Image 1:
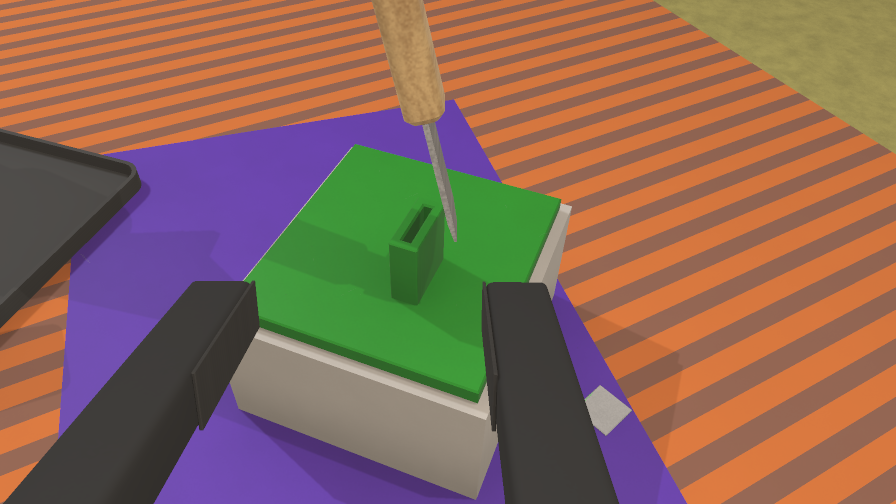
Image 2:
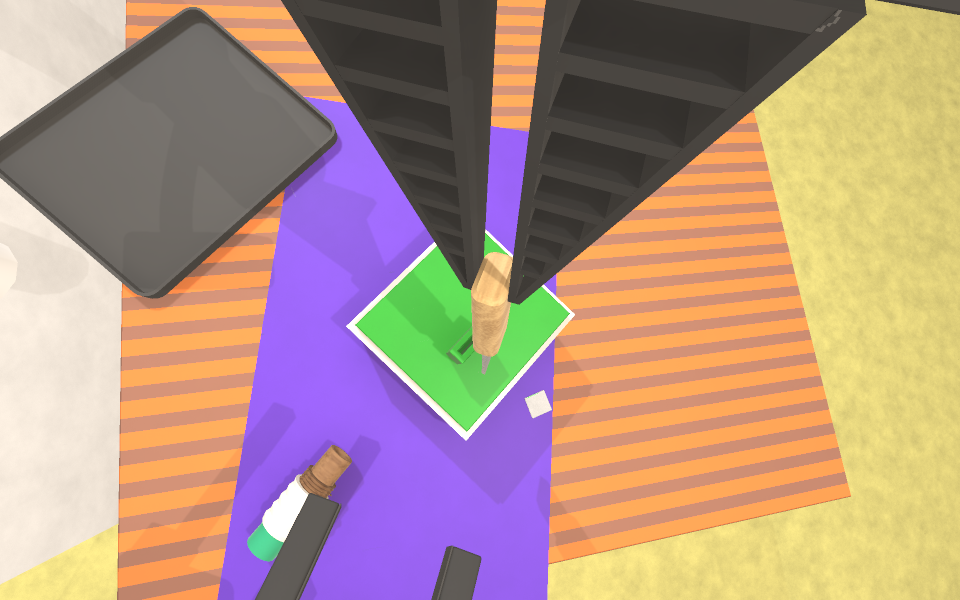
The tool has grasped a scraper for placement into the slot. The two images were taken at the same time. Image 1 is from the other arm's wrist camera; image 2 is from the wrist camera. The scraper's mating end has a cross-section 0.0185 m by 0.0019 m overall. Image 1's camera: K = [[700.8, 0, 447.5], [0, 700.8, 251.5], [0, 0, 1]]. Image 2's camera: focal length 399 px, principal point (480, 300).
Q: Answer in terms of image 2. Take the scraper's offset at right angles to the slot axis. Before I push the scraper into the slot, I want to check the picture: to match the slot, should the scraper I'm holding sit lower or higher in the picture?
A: higher
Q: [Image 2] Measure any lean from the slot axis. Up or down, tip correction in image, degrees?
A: Up 16°
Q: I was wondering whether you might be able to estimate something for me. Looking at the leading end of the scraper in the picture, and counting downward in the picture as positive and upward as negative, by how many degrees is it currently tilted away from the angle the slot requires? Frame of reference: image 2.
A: +16°
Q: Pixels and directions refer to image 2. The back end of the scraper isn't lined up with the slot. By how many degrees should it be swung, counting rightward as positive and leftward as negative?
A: +9°
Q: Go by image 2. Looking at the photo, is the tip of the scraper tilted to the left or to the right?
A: To the right.
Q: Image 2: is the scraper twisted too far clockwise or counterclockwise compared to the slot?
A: counterclockwise
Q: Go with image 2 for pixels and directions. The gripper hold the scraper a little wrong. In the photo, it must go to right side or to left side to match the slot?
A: Left side
